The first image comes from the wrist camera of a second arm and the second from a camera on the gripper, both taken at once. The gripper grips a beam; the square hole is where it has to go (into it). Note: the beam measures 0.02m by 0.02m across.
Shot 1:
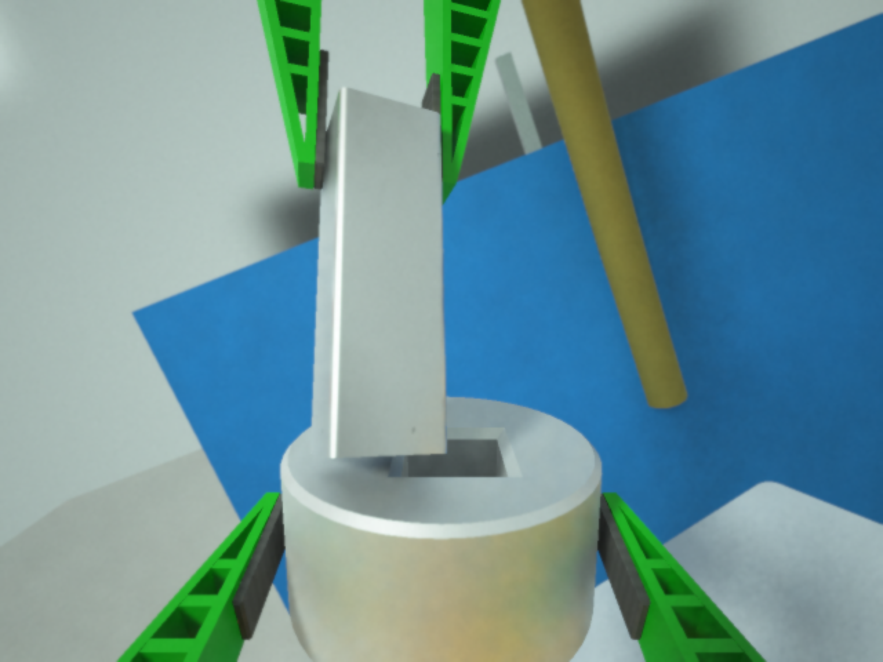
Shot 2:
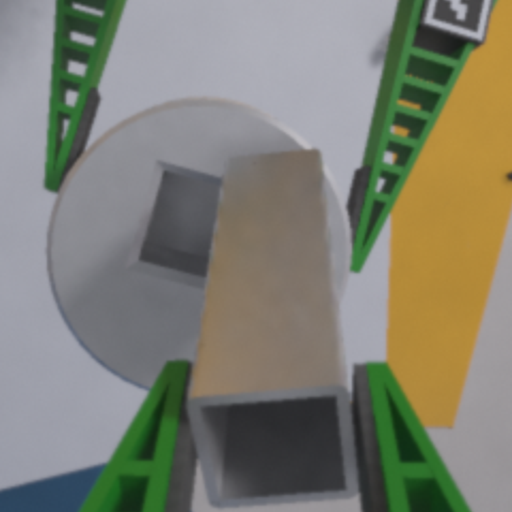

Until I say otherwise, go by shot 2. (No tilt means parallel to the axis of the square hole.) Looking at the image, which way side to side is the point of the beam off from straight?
Right
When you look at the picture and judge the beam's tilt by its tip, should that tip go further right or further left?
The tip should go further left.
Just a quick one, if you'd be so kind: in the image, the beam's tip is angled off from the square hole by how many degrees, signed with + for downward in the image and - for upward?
-20.8°
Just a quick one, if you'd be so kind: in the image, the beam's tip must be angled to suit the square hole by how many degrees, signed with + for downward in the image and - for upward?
+20.8°
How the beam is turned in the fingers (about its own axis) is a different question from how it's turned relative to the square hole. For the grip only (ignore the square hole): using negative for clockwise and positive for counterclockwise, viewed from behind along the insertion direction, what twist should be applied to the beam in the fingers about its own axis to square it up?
-6.9°
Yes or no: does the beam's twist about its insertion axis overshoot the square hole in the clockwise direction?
No
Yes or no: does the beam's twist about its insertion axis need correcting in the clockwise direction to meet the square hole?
Yes
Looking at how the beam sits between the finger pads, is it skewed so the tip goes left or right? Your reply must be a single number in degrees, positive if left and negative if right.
0.0
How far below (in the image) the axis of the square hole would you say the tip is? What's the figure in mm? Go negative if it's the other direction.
-7.9
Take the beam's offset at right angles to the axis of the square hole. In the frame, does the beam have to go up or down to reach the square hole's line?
It has to go down in the frame.
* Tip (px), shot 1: (375, 453)
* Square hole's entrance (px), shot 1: (453, 449)
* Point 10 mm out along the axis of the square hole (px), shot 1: (453, 402)
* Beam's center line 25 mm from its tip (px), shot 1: (377, 316)
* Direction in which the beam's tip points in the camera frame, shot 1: [0.02, 0.98, -0.21]
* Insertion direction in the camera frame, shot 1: [0.00, 0.99, 0.17]
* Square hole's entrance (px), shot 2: (196, 229)
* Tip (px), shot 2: (277, 195)
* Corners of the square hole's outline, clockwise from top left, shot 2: (162, 171), (255, 196), (228, 286), (136, 262)
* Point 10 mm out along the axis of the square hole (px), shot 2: (194, 239)
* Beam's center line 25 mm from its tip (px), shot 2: (277, 266)
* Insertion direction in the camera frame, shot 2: [-0.09, -0.07, 0.99]
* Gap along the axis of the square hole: 4.7 mm
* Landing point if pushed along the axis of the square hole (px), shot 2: (275, 191)
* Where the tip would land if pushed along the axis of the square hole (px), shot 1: (376, 477)
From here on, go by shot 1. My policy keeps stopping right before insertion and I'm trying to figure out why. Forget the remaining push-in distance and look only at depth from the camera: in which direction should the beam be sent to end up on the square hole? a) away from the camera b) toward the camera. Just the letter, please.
a
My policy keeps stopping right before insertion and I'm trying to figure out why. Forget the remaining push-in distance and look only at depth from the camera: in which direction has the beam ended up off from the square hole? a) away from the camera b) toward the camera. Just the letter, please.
b
